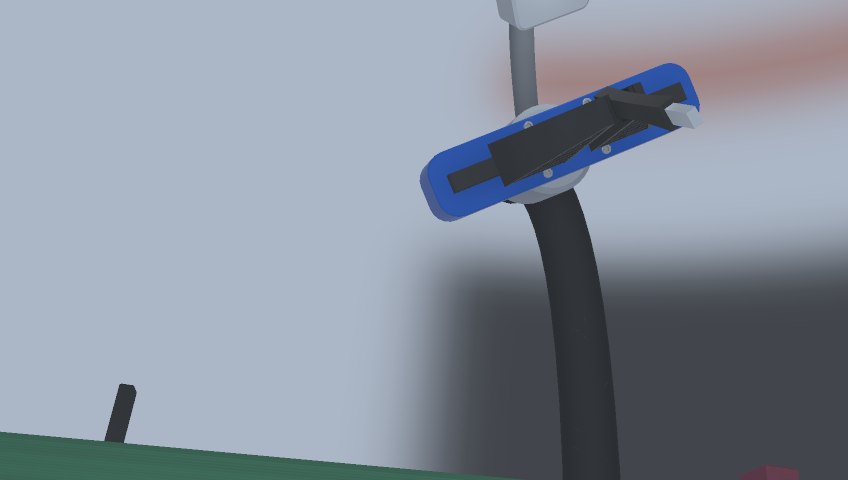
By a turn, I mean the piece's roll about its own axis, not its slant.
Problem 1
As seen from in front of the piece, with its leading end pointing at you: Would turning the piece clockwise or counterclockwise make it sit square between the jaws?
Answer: Clockwise
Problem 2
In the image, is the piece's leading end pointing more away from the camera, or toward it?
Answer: Toward
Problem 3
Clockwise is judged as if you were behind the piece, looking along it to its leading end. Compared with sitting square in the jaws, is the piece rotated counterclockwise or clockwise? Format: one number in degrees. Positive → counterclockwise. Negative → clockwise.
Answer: -15
